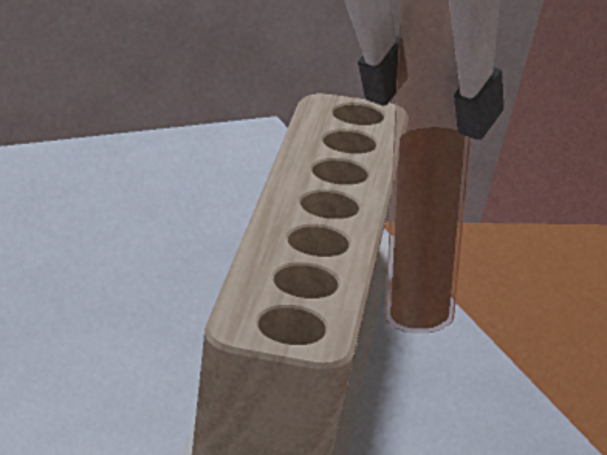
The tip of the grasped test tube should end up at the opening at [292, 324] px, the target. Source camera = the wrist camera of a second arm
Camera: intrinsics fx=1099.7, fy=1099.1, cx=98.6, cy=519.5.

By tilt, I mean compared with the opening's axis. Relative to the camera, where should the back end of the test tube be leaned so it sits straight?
Toward the camera

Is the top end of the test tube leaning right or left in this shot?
Left.

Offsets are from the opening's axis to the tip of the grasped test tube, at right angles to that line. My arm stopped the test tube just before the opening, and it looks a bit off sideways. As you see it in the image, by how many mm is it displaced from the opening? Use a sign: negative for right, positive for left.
-37.0 mm
